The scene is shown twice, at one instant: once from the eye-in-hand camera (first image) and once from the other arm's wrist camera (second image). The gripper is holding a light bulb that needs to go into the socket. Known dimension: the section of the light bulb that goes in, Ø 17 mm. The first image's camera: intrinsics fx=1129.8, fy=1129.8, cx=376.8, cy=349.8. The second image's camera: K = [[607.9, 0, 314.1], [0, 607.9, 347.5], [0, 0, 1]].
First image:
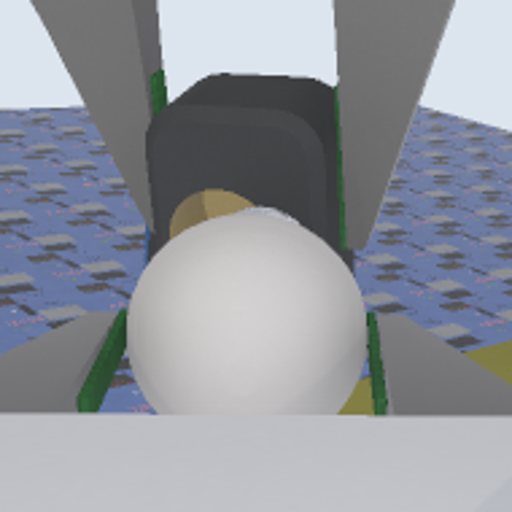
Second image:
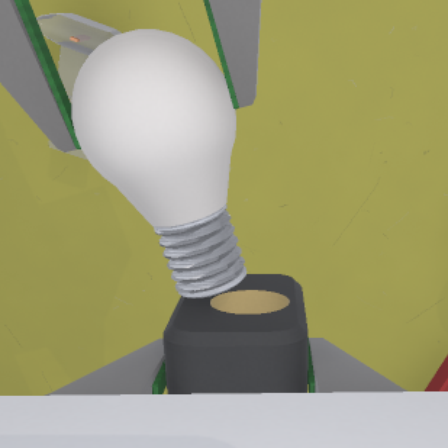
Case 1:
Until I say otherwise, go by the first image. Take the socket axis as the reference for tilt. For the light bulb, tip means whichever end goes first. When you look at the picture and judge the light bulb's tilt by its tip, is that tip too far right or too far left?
The tip is too far left.
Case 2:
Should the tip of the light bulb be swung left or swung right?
It should be swung right.
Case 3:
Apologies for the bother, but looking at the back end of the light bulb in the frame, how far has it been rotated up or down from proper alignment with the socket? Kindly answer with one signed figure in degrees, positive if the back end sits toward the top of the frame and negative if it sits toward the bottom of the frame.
+8°
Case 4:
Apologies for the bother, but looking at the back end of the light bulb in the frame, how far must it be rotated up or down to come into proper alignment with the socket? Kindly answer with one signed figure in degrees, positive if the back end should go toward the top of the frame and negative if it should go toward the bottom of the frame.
-8°
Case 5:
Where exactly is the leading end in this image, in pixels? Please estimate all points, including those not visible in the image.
(261,255)
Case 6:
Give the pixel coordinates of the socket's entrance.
(222,241)
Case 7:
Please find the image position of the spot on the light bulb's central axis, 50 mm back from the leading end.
(241,372)
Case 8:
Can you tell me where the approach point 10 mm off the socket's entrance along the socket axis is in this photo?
(202,266)
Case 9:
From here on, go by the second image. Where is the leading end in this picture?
(213,282)
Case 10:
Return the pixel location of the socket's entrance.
(250,301)
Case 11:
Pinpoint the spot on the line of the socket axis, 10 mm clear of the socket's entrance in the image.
(249,259)
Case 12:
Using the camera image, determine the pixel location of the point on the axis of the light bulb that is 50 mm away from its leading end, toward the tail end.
(131,44)
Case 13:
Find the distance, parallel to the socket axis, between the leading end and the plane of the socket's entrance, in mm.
4.7 mm
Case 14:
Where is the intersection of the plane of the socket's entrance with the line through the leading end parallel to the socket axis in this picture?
(213,301)
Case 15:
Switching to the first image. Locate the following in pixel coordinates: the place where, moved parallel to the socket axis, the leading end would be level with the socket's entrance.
(269,243)
